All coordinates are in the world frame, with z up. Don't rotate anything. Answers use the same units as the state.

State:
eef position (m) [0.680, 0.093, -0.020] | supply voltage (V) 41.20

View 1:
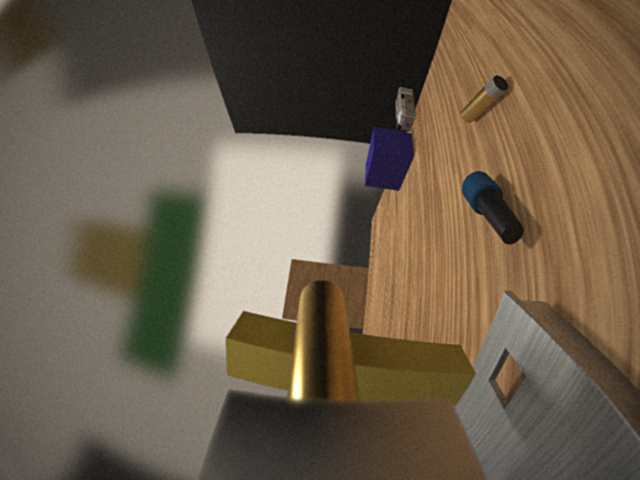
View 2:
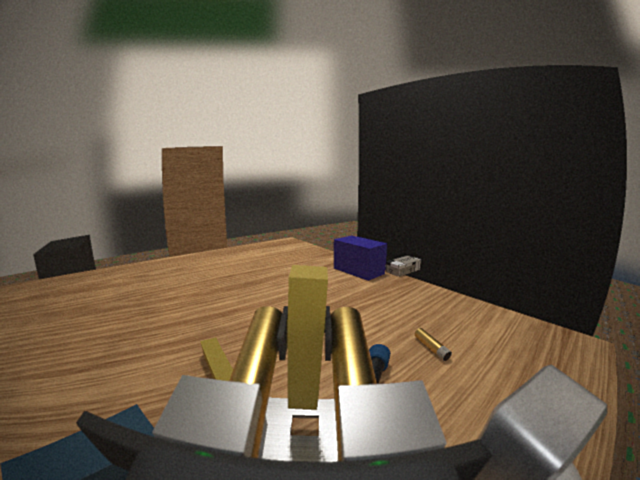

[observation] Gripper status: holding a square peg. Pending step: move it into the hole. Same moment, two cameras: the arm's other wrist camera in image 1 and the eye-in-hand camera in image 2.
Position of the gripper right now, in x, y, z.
[0.680, 0.093, -0.020]
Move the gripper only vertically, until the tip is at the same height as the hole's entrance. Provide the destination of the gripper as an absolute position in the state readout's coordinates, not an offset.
[0.680, 0.093, -0.038]
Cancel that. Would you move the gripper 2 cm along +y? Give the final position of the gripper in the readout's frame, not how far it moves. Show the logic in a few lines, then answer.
Now at [0.680, 0.093, -0.020]
Move by [0.000, 0.020, 0.000]
x: 0.680 + 0.000 = 0.680
y: 0.093 + 0.020 = 0.113
z: -0.020 + 0.000 = -0.020
Answer: [0.680, 0.113, -0.020]
